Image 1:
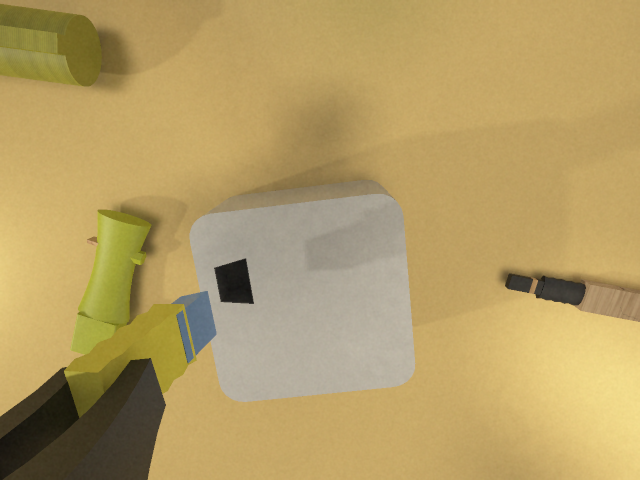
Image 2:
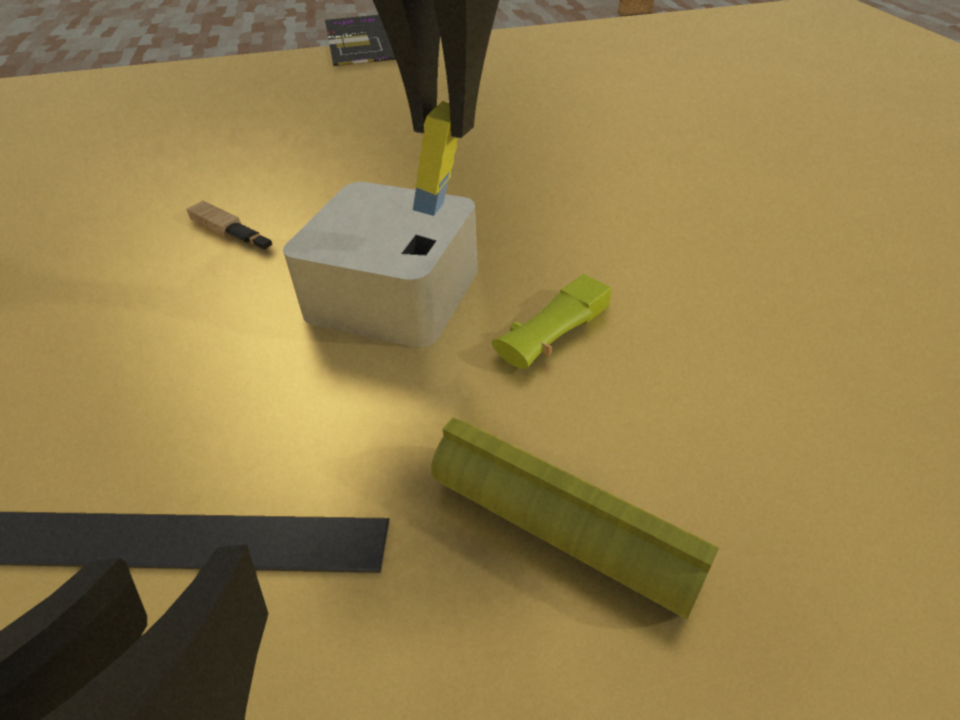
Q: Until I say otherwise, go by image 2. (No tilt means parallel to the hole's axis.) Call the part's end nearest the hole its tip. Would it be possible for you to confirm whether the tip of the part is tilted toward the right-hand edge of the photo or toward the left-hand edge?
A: It is tilted toward the left-hand edge.

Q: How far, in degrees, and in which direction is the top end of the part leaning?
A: 13° to the right

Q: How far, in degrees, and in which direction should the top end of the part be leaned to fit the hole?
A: 13° to the left

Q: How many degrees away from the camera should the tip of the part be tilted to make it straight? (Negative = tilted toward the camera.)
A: -5°

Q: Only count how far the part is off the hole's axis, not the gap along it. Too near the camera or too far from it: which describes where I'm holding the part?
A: Too near the camera.

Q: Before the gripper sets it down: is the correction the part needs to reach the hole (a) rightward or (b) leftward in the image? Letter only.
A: b

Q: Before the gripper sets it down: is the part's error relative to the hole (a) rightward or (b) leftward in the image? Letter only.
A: a
